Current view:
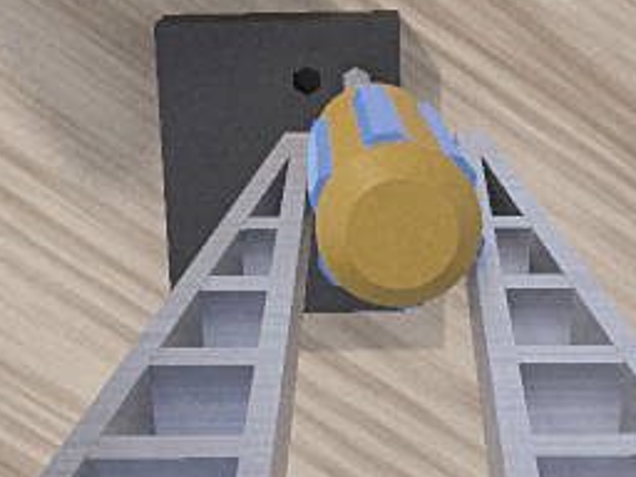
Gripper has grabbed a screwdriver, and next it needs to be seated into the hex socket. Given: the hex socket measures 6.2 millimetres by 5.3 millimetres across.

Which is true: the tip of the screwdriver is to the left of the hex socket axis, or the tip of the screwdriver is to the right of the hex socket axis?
Right
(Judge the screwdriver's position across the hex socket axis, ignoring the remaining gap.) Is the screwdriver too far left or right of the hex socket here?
right
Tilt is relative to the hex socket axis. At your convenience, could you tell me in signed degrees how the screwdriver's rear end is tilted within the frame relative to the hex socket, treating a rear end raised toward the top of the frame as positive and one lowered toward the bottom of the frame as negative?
+3°
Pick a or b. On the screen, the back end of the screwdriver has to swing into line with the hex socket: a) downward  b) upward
a
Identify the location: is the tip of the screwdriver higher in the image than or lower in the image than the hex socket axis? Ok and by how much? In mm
0 mm
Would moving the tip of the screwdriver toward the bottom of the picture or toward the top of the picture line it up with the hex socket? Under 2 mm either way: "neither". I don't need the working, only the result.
neither
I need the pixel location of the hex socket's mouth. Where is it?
[307, 81]
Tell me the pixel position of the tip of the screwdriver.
[355, 80]
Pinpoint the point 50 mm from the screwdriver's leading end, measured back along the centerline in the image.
[370, 127]
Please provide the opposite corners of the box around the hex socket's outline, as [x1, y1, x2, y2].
[293, 66, 320, 95]
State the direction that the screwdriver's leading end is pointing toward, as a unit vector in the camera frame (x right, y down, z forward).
[-0.06, -0.15, 0.99]
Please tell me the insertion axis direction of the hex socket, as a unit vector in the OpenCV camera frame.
[0.00, -0.21, 0.98]
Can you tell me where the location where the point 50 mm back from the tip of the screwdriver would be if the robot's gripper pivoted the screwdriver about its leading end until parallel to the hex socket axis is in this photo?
[348, 146]
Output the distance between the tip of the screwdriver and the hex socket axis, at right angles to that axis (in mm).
10 mm
